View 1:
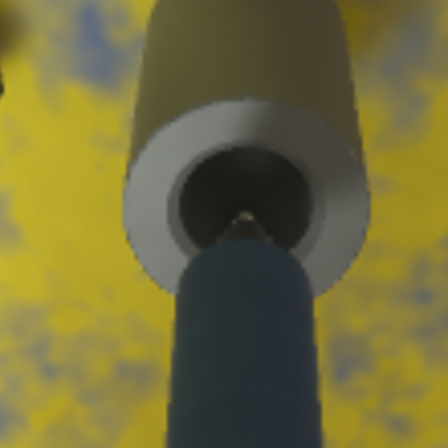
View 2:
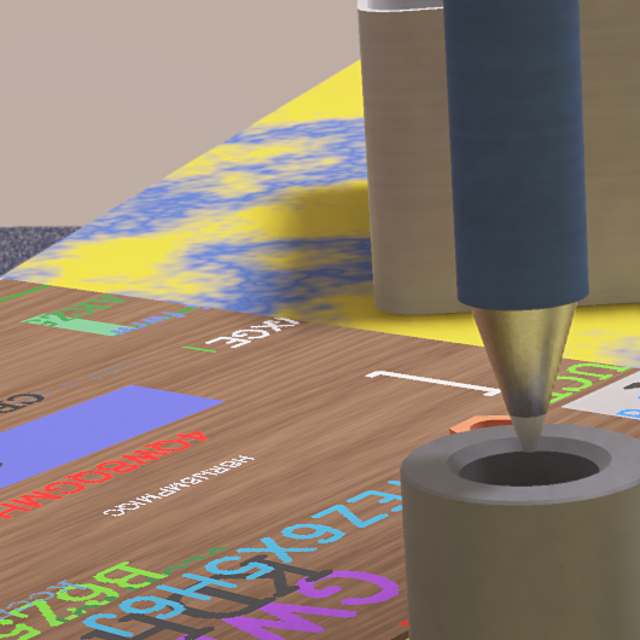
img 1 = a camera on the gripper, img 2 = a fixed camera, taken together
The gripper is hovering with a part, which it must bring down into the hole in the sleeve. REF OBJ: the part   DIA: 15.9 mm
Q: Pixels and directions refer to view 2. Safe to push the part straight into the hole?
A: Yes. It's lined up and straight, so slide it straight in.
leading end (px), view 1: (244,217)
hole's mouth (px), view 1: (246,212)
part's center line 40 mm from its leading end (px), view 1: (244,395)
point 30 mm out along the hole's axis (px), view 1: (246,338)
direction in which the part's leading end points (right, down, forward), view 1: [0.00, -0.50, 0.86]
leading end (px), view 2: (529,450)
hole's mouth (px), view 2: (528,460)
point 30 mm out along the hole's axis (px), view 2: (518,225)
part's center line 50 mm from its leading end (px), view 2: (512,50)
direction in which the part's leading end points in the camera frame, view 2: [0.09, 0.96, 0.26]
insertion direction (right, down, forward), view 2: [0.09, 0.96, 0.26]
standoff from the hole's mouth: 1 mm
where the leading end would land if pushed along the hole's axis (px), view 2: (529,460)
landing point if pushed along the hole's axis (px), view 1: (244,212)

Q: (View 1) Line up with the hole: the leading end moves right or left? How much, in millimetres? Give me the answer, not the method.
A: 0 mm
